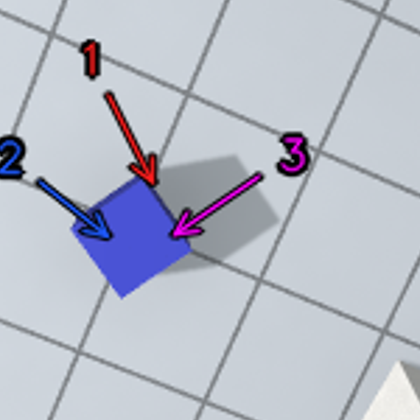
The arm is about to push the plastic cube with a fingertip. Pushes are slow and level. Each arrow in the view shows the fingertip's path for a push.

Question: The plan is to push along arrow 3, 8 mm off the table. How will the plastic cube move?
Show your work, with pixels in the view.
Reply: The push goes from [259, 176] to [175, 234].
In the view, it goes mostly left.
The center of mass is at [132, 233].
The push's line passes below the center of mass.
Pushing left, below the center of mass, turns it clockwise.
Answer: It slides, and turns clockwise by about 30° (seen from above).
